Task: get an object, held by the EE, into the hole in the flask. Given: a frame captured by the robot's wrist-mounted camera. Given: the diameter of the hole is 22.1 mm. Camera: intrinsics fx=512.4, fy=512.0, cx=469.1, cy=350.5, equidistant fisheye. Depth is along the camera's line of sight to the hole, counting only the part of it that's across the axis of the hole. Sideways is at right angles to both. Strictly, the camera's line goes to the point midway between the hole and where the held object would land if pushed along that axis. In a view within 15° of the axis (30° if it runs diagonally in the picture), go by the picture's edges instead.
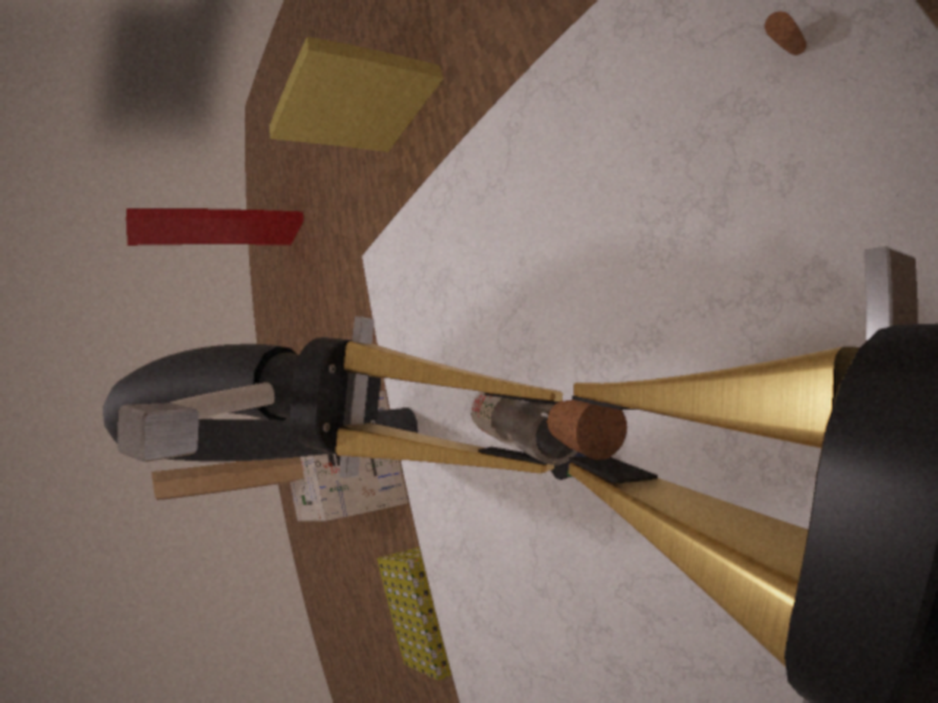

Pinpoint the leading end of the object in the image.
(566, 420)
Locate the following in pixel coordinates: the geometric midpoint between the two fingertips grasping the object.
(589, 427)
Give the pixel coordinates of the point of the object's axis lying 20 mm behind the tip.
(587, 426)
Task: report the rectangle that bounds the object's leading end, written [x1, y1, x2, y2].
[547, 400, 583, 439]
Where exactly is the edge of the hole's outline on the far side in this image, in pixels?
(577, 442)
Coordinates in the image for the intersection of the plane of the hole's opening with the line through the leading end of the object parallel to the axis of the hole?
(552, 415)
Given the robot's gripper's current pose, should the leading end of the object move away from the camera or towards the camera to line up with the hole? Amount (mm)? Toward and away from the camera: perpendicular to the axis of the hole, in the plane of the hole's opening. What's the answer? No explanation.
6.3 mm away
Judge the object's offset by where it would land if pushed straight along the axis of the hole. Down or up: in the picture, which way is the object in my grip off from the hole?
up
